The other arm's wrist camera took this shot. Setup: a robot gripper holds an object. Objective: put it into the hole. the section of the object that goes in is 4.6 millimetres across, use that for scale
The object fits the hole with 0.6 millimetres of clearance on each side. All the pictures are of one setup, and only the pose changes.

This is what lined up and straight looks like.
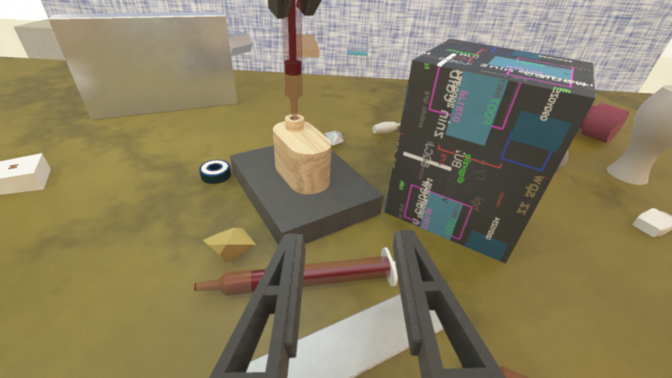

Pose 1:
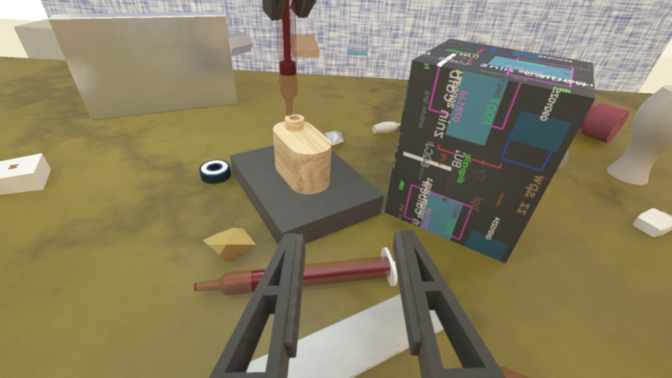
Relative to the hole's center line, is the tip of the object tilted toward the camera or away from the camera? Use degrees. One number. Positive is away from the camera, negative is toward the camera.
0
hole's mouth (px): (294, 118)
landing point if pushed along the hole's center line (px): (289, 115)

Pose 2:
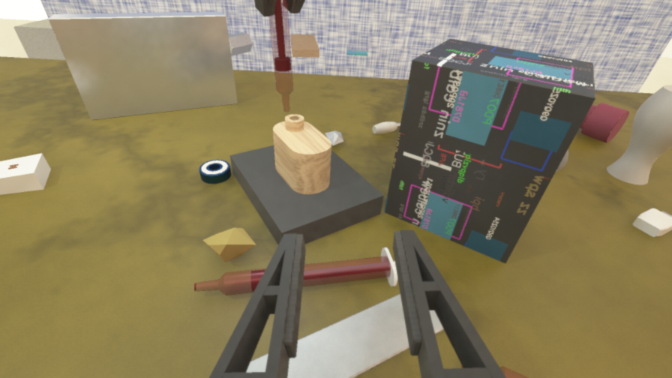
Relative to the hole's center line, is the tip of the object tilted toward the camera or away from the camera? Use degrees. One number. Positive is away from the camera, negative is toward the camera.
-2
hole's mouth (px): (294, 118)
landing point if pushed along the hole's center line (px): (286, 112)

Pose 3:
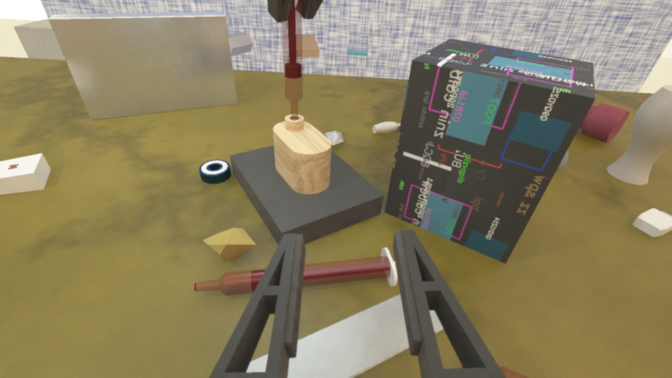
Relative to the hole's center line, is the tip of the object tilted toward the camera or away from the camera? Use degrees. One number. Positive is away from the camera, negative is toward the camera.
0
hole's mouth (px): (294, 118)
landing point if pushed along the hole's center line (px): (294, 118)

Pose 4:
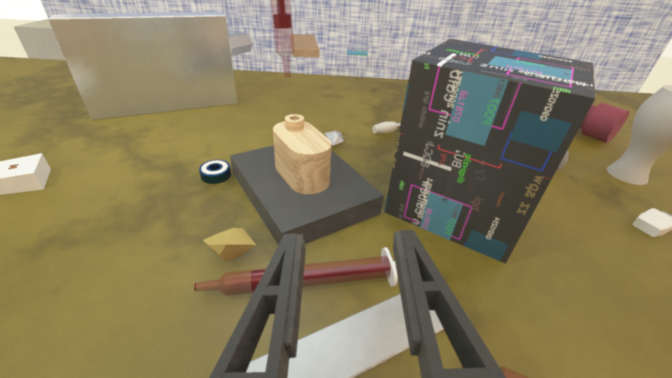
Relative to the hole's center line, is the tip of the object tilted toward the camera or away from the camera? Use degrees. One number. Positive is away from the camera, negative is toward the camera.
-16
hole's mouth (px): (294, 118)
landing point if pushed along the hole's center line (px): (289, 117)

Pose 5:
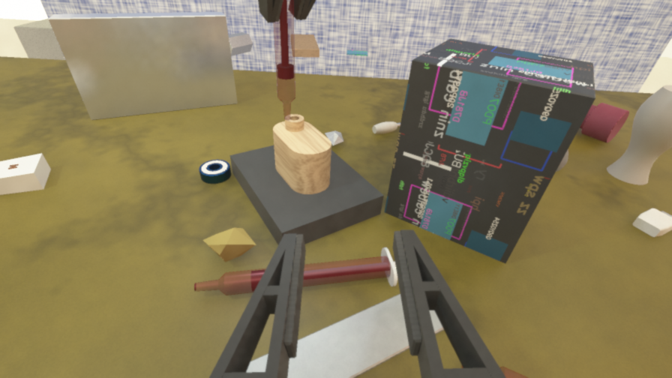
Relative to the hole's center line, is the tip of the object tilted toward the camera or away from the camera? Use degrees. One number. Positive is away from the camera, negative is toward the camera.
0
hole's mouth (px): (294, 118)
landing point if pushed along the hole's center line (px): (287, 119)

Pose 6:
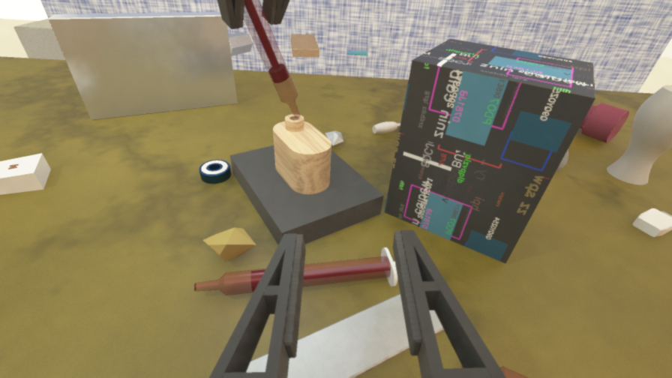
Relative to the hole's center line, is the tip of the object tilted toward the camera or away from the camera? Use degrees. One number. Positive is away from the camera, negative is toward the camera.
+7
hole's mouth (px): (294, 118)
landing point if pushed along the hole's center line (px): (297, 120)

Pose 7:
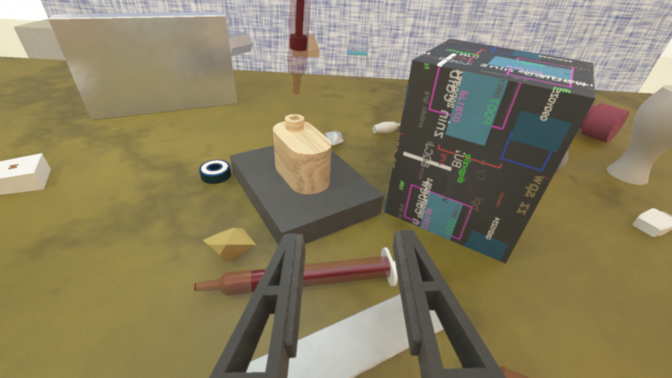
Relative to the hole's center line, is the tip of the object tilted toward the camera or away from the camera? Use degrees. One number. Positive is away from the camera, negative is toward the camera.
+4
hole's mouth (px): (294, 118)
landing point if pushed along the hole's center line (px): (296, 117)
